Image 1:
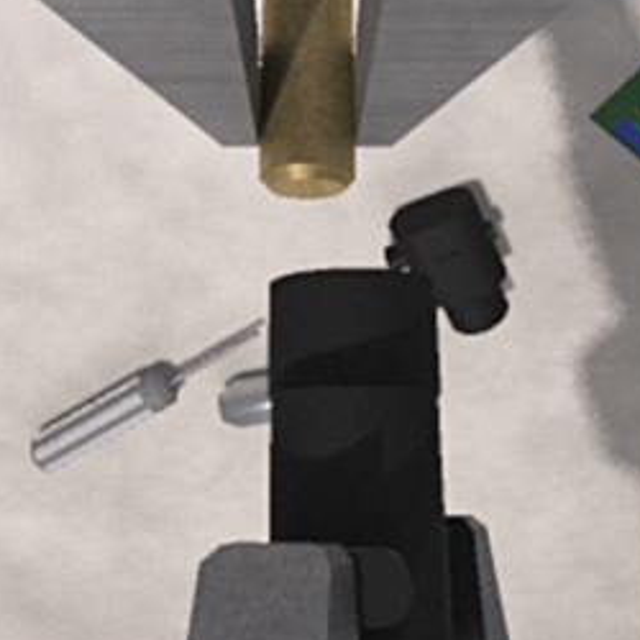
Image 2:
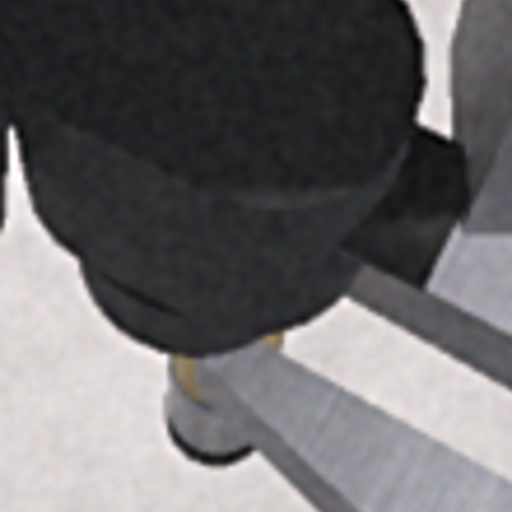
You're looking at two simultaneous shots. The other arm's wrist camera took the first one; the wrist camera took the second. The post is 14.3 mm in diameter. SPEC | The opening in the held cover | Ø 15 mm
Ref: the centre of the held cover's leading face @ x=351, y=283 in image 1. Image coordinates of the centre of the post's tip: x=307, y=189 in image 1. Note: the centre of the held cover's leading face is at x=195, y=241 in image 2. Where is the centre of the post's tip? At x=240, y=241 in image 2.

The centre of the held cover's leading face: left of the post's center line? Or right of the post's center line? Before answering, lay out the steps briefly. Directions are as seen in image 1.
Leading end at x=351, y=283, post at x=307, y=189
Gap along the axis ≈ 13.3 mm
Pushed straight on, it lands at x=350, y=193
Its miss has a component of 43.3 px right
Scale that way ≈ 6.81 px/mm
Offset = 43.3 / 6.81 = 6.4 mm
Answer: right
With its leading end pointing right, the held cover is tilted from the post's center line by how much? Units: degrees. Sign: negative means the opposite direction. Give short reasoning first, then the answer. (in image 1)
Leading end at x=351, y=283
30 mm back along its center line: x=356, y=512
If it were straight, that would be at x=355, y=512
The difference has a component of 1.4 px right
At about 7.62 px/mm, that's 1.4 / 7.62 = 0.2 mm
Its back end leans asin(0.2 / 30) = 0° that way
Answer: 0
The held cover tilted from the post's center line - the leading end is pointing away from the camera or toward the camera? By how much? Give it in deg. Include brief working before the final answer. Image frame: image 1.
If it were straight, the held cover would be seen about 80° from end-on
It's seen about 80° from end-on
Its back end leans 80 - 80 = 0°
Answer: 0°
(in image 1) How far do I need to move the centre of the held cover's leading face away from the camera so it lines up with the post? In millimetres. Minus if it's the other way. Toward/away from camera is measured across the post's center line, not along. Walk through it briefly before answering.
Image 1: leading end at x=351, y=283, post at x=307, y=189
Image 2: leading end at x=195, y=241, post at x=240, y=241
Let g be the gap along the axis, d the offset away from image 1's camera, and s the offset to the right in image 1
s ≈ 6.4 mm
In image 1 it looks 13.4 mm out along the axis: 0.96 g + 0.27 d - 0.01 s = 13.4
In image 2 it looks -4.5 mm across the axis (right is positive): -0.93 d - 0.36 s = -4.5
Solving: g = 13.4 mm, d = 2.4 mm
Answer: -2.4
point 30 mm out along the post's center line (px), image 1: x=306, y=404
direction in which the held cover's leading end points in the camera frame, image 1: [0.00, -0.93, 0.36]
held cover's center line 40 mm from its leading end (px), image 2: x=204, y=85
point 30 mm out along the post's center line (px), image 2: x=254, y=139
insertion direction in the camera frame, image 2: [-0.04, 0.39, 0.92]
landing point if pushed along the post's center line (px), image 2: x=193, y=280
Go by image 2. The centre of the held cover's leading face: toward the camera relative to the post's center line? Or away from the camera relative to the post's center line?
toward
